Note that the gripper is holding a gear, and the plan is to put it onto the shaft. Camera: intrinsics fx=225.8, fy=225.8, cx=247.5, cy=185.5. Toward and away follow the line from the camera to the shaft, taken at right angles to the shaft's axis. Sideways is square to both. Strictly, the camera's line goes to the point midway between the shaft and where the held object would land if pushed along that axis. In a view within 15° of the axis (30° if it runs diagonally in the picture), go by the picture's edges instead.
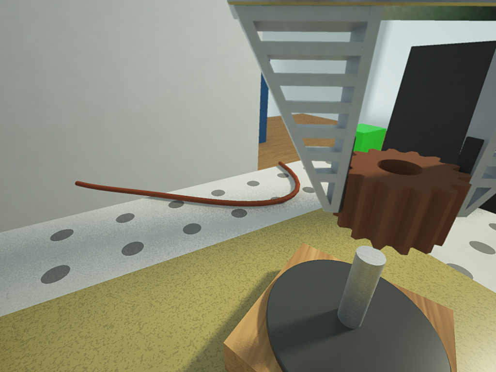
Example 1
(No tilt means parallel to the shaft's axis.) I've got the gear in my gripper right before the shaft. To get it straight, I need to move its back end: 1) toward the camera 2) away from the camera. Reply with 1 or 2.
2

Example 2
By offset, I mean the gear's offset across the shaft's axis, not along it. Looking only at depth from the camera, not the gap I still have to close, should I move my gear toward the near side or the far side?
Toward the far side.

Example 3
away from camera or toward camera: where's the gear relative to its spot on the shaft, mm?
toward camera, 5.2 mm

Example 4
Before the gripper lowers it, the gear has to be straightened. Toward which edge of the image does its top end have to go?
Right
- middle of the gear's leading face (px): (383, 219)
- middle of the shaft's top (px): (370, 255)
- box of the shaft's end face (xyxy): [356, 245, 386, 265]
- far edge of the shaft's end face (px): (373, 247)
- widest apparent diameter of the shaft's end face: 32 px
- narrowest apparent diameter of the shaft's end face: 17 px
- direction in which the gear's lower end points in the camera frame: [0.05, 0.88, 0.47]
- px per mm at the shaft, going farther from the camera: 1.4
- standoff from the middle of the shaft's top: 22.1 mm
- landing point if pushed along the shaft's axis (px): (368, 262)
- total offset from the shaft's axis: 5.2 mm
